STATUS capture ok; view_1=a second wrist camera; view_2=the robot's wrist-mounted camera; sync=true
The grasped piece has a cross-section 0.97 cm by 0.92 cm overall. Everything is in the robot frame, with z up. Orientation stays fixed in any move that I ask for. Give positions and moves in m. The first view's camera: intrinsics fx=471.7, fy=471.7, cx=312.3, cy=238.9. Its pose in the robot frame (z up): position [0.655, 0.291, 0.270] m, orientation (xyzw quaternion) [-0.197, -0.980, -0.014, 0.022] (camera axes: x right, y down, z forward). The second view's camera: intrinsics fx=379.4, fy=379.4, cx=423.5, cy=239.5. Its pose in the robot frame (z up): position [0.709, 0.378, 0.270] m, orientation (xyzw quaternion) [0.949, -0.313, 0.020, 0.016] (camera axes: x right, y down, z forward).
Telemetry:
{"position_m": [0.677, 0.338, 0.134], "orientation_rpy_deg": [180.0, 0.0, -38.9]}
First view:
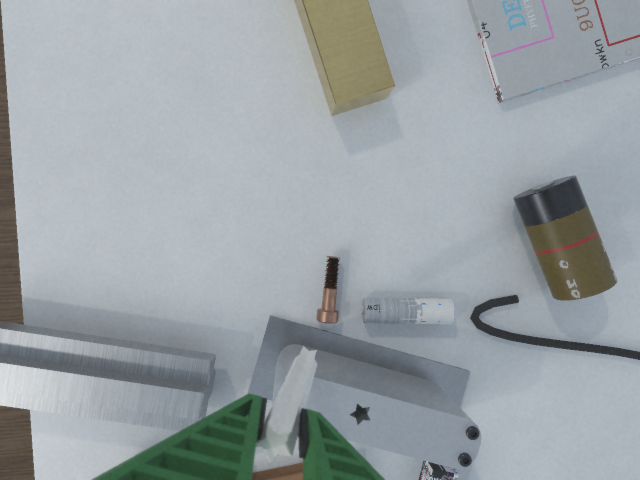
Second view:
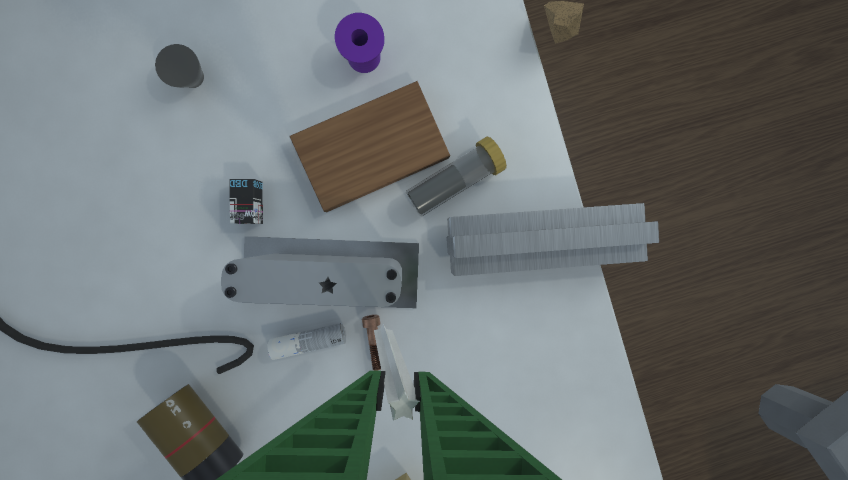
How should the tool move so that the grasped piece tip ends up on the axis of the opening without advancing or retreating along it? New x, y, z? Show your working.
Now at [0.677, 0.338, 0.134]
Move by [-0.011, 0.037, 0.000]
x: 0.677 - 0.011 = 0.666
y: 0.338 + 0.037 = 0.375
z: 0.134 + 0.000 = 0.134
Final answer: [0.666, 0.375, 0.134]
